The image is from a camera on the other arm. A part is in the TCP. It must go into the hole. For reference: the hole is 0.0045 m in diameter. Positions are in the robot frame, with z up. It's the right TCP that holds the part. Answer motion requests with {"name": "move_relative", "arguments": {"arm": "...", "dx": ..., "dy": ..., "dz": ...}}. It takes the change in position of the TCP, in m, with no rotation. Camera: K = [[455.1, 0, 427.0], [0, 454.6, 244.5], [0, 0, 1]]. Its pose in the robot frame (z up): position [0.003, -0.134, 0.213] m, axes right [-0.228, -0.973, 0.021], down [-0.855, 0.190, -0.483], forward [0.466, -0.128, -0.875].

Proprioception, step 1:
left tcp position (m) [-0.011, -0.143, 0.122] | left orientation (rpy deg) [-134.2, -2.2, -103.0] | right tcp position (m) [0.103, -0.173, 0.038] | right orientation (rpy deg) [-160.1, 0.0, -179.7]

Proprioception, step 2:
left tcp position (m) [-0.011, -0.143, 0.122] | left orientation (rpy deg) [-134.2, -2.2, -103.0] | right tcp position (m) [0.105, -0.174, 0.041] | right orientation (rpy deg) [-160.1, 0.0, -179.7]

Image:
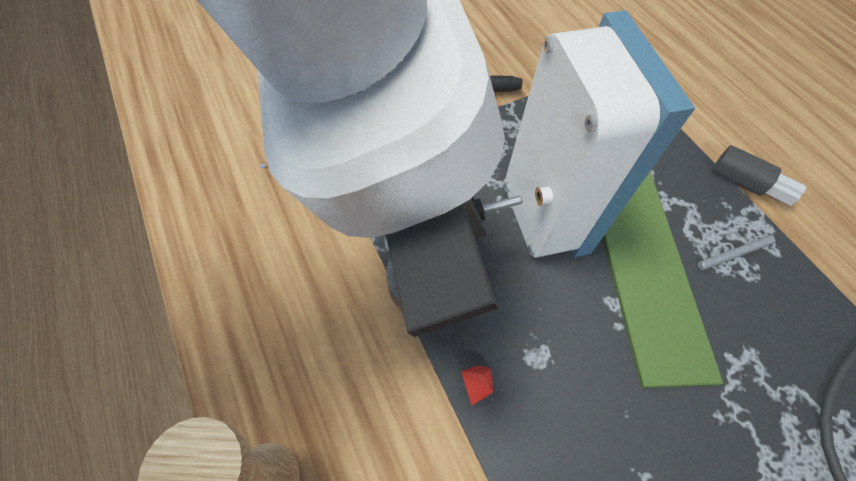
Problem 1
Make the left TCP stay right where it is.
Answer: {"name": "move_relative", "arguments": {"arm": "left", "dx": 0.000, "dy": 0.000, "dz": 0.000}}
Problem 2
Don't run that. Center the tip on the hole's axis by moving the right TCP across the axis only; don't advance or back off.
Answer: {"name": "move_relative", "arguments": {"arm": "right", "dx": 0.000, "dy": 0.000, "dz": 0.000}}
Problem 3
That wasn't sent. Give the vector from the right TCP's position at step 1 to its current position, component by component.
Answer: [0.002, -0.001, 0.003]
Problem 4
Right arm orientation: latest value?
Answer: [-160.1, 0.0, -179.7]
